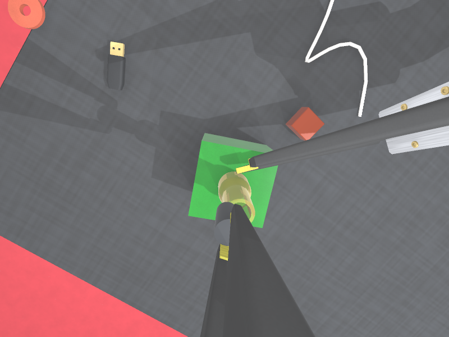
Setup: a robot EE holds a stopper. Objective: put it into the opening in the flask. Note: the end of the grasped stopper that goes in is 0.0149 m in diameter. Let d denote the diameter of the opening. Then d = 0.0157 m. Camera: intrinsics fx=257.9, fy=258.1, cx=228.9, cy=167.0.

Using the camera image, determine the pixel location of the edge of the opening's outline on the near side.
(237, 202)
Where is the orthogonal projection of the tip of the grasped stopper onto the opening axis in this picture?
(239, 215)
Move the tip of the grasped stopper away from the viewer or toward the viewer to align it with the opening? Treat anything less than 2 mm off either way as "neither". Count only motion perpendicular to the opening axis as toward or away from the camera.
Away
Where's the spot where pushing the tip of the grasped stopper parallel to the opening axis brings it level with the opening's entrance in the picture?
(226, 209)
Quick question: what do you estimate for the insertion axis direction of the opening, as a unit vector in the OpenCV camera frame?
[-0.05, -0.23, 0.97]
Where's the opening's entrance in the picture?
(239, 213)
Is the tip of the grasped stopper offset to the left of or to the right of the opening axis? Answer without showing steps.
Left
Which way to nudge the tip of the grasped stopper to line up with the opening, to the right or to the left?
Right
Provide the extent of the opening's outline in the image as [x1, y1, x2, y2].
[227, 202, 251, 224]
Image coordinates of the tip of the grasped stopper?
(226, 211)
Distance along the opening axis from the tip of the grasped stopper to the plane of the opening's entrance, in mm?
3.0 mm
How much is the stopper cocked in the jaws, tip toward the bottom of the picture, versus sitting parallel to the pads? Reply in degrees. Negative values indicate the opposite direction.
0.0
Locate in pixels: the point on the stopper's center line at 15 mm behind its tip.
(227, 221)
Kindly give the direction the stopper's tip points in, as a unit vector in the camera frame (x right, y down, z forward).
[-0.05, -0.23, 0.97]
